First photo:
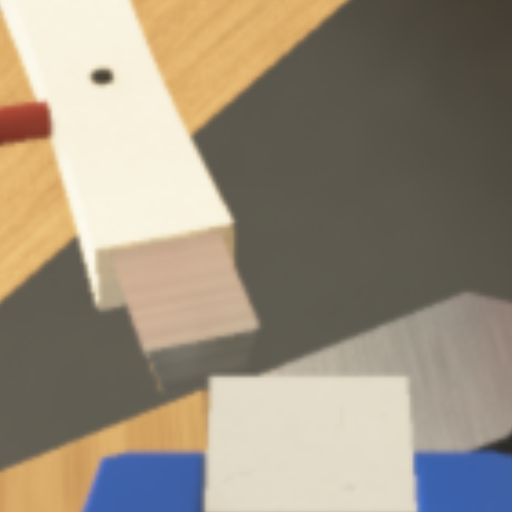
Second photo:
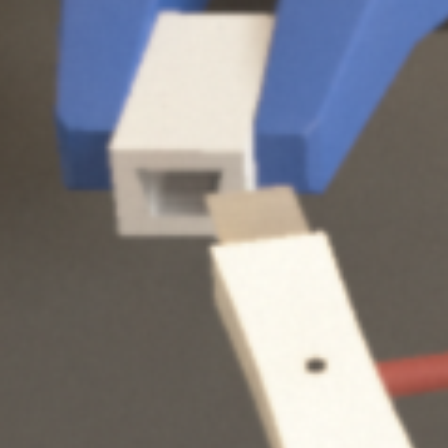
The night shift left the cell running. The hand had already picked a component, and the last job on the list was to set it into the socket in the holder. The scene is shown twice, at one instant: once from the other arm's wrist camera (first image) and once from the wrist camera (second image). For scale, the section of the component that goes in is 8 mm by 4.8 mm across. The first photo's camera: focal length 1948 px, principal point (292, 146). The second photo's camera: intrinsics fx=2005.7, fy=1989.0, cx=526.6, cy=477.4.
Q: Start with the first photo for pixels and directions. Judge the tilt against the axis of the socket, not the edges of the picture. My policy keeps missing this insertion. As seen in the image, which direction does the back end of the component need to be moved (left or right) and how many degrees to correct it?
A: Right, 17 degrees
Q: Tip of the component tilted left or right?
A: Right
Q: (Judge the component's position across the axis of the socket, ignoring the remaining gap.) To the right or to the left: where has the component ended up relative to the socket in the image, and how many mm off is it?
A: To the left, 7.1 mm
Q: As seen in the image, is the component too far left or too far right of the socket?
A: Too far left
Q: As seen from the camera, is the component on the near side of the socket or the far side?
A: near
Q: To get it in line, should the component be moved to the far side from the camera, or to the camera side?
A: To the far side from the camera, 0.7 mm.
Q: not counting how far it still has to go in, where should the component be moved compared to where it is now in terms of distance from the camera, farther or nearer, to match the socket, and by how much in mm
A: farther, 0.7 mm
